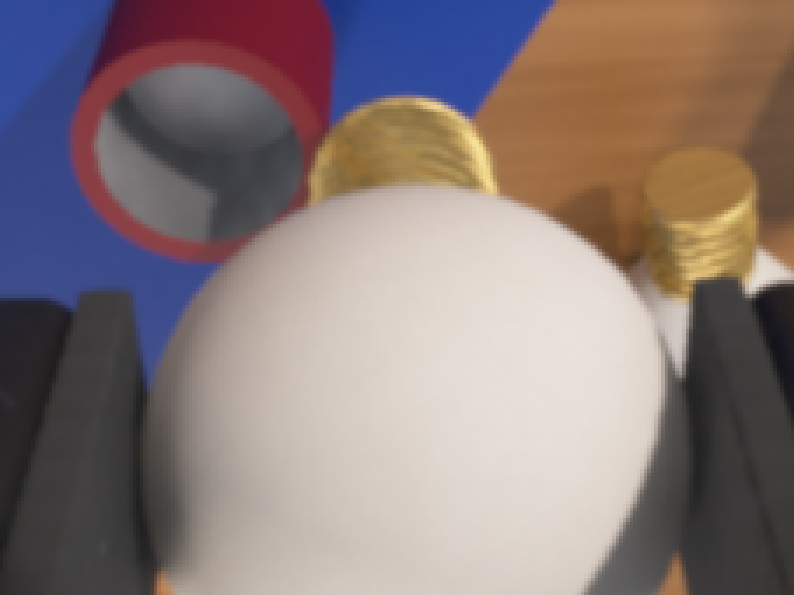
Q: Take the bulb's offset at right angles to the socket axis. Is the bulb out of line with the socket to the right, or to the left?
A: right
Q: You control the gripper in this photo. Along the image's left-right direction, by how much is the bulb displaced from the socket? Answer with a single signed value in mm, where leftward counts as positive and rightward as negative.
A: -13.1 mm
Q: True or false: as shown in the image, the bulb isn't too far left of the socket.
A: True
